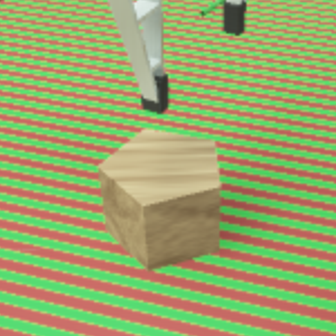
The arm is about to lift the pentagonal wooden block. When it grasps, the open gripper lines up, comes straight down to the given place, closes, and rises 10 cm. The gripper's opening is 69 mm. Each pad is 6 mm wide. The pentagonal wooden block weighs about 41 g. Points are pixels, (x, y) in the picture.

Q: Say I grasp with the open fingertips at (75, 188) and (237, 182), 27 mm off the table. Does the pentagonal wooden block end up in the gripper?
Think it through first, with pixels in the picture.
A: Way in: clear.
The fingers overlap it by 10 mm from their tips.
Width at the pads: 49 mm
Once gripped, the pads press on it head-on.
Weight: about 41 g
Center of mass: (166, 197), 3 mm horizontally from the middle of where it's gripped
The pads can hold that.
Answer: Yes
